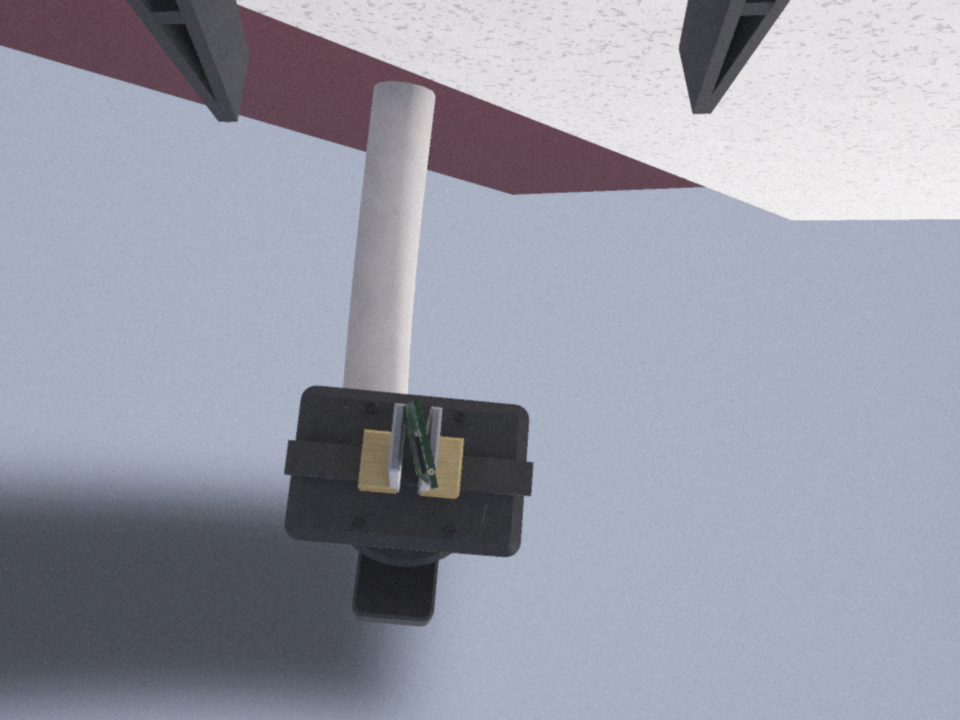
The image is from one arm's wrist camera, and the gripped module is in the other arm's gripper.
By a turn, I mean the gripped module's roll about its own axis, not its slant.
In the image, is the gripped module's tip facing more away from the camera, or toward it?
toward

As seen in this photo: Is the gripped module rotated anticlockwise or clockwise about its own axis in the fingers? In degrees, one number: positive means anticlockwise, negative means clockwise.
18

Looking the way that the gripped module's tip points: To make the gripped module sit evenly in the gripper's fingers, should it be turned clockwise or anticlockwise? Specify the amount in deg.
18° anticlockwise
